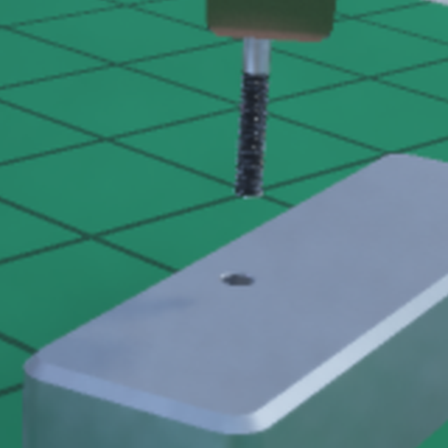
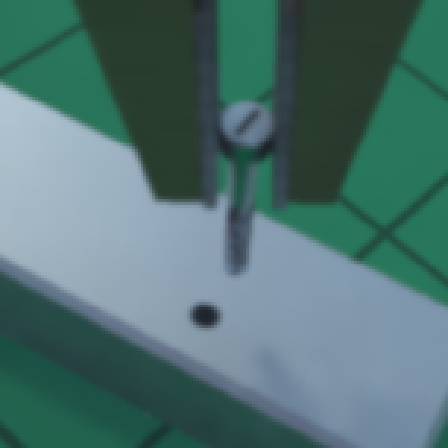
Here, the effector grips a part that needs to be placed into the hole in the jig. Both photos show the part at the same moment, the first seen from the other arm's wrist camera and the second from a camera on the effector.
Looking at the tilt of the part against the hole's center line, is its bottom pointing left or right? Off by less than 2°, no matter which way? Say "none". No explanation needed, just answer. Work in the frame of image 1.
none
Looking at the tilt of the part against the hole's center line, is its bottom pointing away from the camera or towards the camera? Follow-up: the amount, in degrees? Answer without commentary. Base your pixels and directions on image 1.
Towards, 4°
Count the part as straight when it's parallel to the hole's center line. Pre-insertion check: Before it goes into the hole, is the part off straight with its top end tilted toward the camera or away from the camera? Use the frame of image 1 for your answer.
Its top end is tilted 4° away from the camera.
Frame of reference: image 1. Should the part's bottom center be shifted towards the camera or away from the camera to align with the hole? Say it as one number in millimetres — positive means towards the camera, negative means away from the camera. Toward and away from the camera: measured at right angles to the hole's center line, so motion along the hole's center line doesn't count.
-2
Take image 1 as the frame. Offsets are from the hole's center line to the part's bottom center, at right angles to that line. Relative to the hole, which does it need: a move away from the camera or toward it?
away
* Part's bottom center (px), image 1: [248, 194]
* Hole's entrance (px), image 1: [237, 279]
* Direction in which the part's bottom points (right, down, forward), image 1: [-0.06, 0.93, 0.37]
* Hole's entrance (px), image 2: [205, 315]
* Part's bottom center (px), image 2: [235, 266]
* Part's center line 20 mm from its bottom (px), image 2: [244, 152]
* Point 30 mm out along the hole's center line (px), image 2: [234, 157]
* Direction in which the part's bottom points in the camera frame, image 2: [-0.06, 0.54, 0.84]
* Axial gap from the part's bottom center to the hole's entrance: 10 mm
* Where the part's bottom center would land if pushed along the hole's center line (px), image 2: [225, 312]
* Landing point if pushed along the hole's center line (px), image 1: [242, 287]
